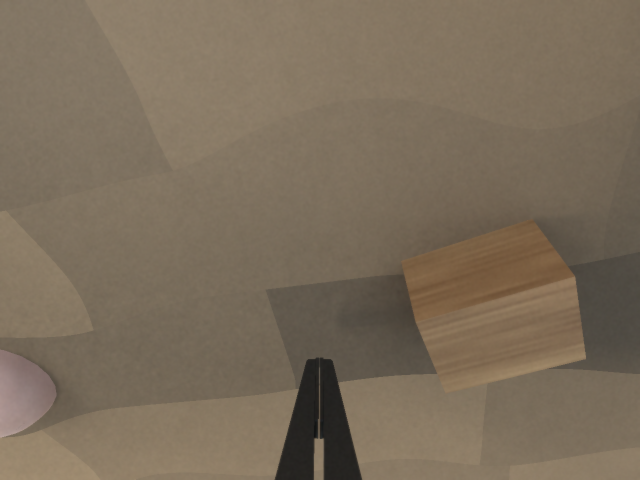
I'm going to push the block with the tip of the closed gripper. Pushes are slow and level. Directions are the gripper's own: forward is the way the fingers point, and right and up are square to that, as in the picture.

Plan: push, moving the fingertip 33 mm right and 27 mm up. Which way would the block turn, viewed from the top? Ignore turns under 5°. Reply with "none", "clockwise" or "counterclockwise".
clockwise
